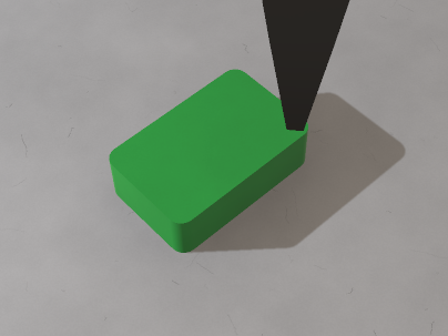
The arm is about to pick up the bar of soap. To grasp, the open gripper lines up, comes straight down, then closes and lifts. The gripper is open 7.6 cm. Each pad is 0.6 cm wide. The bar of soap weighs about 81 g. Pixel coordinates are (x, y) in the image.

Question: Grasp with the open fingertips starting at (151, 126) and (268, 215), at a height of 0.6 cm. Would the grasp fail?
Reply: No
